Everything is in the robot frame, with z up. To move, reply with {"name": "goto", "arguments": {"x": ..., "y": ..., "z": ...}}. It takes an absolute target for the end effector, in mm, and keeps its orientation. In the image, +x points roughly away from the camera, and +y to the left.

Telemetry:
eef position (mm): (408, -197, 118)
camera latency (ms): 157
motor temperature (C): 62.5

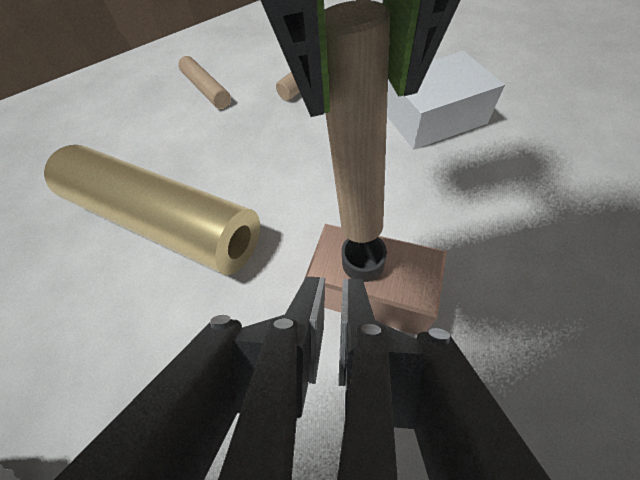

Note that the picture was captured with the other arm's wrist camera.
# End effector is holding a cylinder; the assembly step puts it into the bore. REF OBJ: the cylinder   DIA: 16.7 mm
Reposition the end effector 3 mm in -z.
{"name": "goto", "arguments": {"x": 408, "y": -197, "z": 115}}
